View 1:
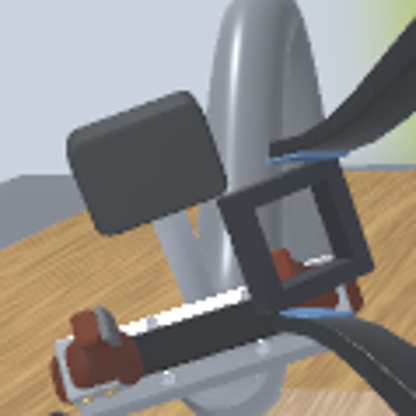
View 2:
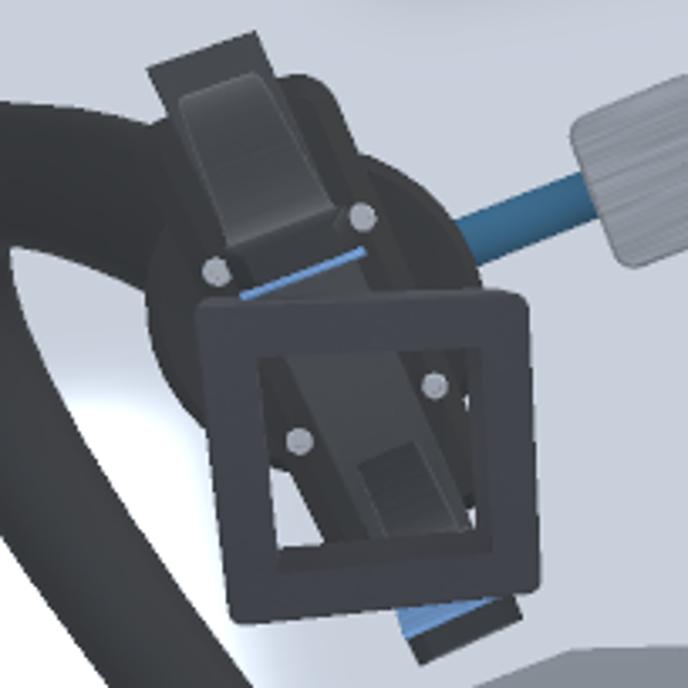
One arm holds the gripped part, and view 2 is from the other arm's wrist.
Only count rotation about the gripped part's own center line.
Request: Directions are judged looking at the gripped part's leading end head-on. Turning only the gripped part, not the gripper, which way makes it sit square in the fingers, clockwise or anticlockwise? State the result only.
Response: Anticlockwise

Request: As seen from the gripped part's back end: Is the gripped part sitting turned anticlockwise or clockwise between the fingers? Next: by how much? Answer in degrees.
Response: 19° anticlockwise

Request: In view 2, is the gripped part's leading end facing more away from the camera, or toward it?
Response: Toward

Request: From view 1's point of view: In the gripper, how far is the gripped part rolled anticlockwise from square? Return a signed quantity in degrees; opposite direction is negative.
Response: 19
